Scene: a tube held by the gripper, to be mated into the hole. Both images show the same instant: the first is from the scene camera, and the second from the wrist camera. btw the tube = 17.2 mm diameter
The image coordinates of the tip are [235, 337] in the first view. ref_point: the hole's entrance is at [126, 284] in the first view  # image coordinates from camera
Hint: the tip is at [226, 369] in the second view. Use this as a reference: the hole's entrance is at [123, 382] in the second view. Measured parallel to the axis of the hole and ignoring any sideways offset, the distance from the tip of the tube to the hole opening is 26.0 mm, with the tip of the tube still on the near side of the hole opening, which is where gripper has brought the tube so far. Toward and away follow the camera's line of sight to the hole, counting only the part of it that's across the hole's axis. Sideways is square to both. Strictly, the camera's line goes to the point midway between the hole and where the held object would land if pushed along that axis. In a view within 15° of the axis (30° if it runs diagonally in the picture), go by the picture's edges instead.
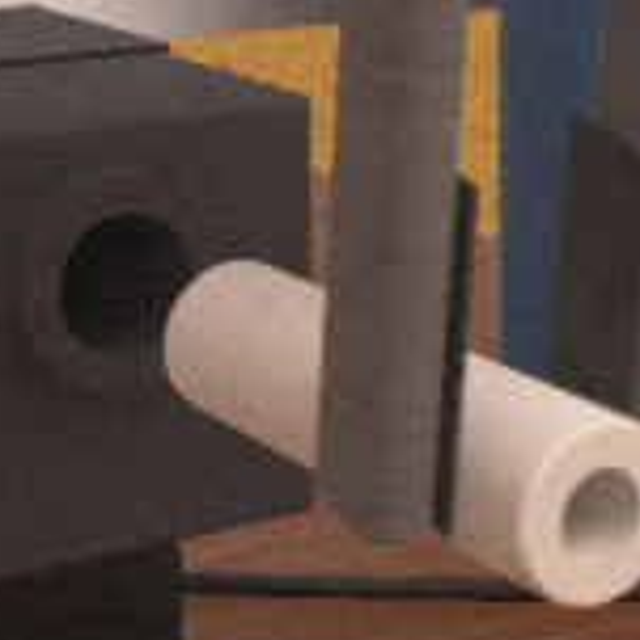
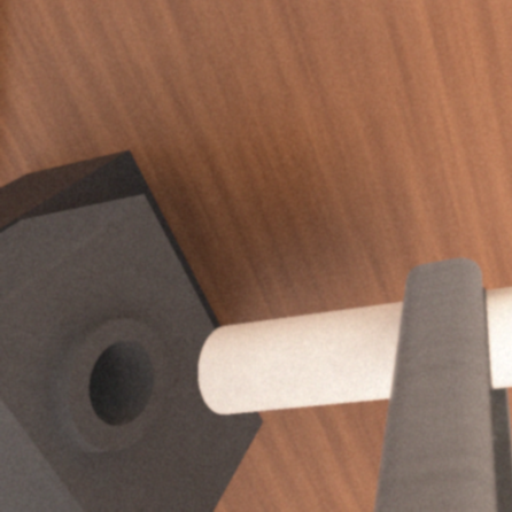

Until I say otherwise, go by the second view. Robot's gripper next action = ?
It's lined up and straight, so push it straight in.
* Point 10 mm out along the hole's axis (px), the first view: [166, 303]
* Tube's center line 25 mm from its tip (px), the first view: [355, 396]
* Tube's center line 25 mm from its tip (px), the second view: [336, 356]
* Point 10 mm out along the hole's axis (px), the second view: [162, 377]
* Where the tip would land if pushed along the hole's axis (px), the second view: [123, 381]
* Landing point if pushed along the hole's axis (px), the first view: [127, 285]
